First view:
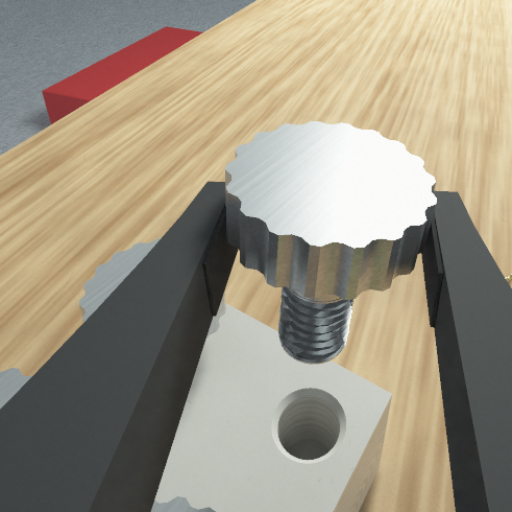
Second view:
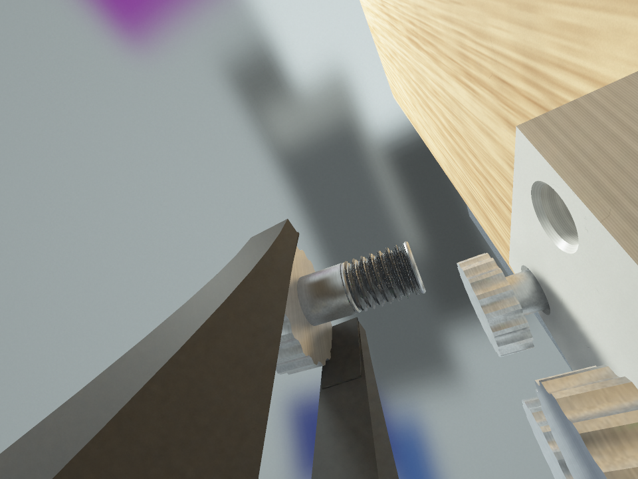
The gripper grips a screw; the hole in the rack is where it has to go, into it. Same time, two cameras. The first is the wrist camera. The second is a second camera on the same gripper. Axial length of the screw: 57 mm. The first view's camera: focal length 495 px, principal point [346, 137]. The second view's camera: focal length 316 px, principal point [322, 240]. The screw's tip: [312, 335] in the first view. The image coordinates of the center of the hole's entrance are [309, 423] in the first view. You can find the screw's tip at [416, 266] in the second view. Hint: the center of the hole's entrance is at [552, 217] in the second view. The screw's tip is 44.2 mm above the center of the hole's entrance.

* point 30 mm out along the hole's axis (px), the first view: [311, 366]
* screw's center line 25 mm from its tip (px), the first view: [320, 272]
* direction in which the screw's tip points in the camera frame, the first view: [-0.12, 0.85, 0.51]
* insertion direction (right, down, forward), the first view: [-0.06, 0.86, 0.51]
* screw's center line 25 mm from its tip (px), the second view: [350, 287]
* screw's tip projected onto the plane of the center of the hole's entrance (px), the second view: [552, 216]
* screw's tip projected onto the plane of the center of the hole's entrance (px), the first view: [309, 422]
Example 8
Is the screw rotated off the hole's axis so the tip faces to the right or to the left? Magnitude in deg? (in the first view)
3.2 degrees left
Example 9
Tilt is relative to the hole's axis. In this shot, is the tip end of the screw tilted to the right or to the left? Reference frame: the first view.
It's tilted to the left.
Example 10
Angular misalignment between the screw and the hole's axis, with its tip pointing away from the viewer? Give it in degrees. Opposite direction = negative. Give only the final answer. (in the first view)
0.2
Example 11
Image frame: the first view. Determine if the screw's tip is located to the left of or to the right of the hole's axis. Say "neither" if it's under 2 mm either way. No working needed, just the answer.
neither
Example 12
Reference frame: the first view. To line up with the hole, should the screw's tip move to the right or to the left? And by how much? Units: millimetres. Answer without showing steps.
0.1 mm left
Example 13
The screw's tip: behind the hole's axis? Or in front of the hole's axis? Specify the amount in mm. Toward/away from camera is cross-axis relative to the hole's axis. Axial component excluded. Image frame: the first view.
0.3 mm behind
